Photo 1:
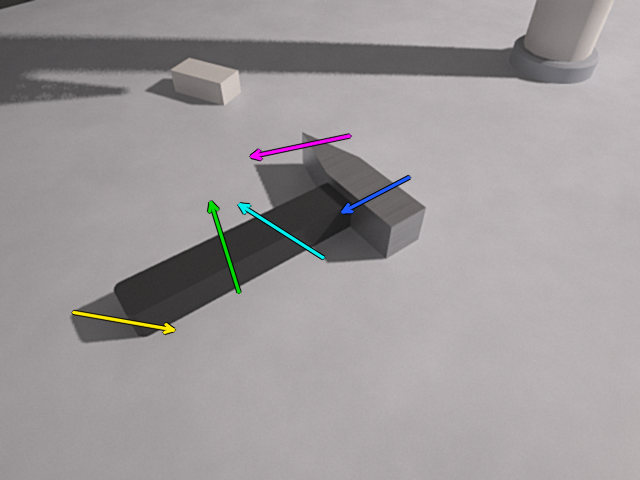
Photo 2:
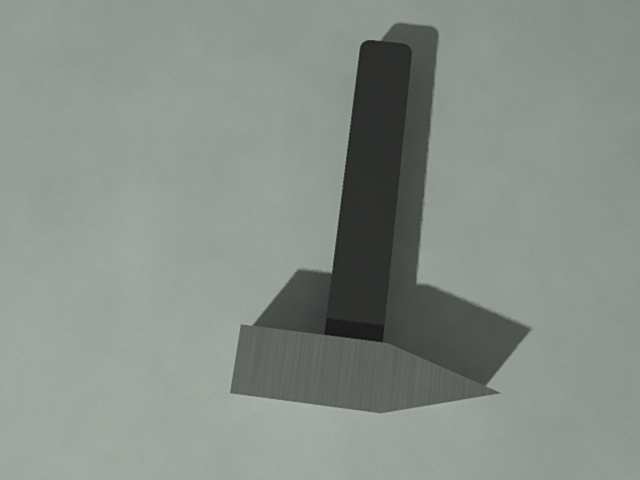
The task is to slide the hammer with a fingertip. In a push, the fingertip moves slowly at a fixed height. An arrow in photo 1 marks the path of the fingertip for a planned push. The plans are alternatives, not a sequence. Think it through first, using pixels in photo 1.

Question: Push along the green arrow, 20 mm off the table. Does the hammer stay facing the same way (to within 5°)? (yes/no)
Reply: Center of mass: (350, 199)
Path: (238, 291) to (211, 202)
Looking along the push, its line passes 97 mm left of the center of mass.
Pushing on the left turns it clockwise.
Answer: no

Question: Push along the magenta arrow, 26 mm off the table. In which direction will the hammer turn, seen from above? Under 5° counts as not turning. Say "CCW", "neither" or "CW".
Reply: Center of mass: (350, 199)
Path: (349, 136) to (251, 156)
Looking along the push, its line passes 61 mm right of the center of mass.
Pushing on the right turns it counterclockwise.
Answer: CCW
